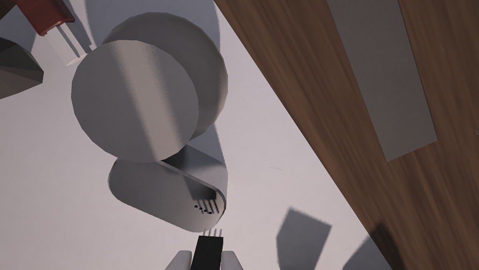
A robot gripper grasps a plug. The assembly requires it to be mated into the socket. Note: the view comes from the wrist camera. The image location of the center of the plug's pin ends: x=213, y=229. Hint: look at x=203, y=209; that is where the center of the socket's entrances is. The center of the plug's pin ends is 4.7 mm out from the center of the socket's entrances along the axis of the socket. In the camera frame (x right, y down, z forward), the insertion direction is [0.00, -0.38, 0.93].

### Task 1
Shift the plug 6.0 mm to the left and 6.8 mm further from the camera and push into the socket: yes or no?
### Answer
No. That move goes the wrong way. Tilt the plug's tail end 3 deg to the right, pivoting on its tip. Roll it 28 deg clockwise, as seen from its tail end. Move the plug 6.0 mm to the left and 6.8 mm nearer to the camera. Then push it straight in.
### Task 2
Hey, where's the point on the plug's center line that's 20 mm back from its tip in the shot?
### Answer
x=206, y=261
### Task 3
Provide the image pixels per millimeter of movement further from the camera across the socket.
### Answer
1.7
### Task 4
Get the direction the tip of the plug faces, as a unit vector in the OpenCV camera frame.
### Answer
[0.05, -0.35, 0.93]
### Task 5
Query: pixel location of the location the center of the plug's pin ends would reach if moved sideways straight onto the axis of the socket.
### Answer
x=202, y=216
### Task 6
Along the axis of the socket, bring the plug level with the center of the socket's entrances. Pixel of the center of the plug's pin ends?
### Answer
x=213, y=222
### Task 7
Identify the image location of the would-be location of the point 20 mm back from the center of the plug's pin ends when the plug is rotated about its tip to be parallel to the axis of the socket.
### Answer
x=209, y=262
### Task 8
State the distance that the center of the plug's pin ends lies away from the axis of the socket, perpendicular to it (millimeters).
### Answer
9.1 mm
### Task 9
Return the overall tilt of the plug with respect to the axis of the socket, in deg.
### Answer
3 deg
